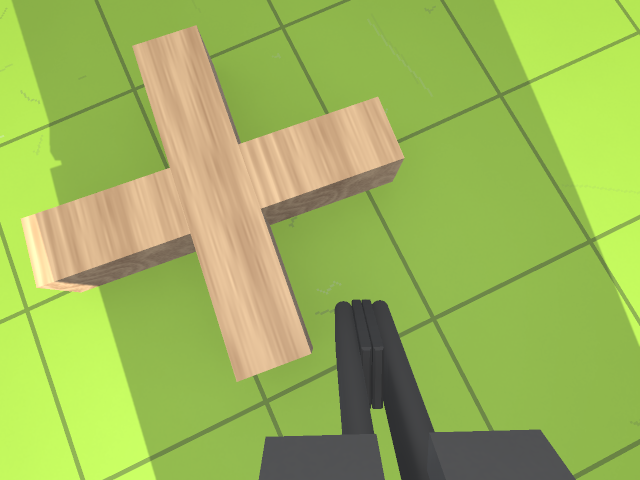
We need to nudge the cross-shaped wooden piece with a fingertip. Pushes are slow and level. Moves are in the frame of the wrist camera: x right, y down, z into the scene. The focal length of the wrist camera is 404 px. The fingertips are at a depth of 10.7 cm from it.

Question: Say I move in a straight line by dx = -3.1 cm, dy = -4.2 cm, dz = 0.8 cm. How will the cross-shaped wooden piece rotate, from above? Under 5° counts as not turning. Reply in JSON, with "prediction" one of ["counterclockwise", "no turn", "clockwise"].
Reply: {"prediction": "counterclockwise"}
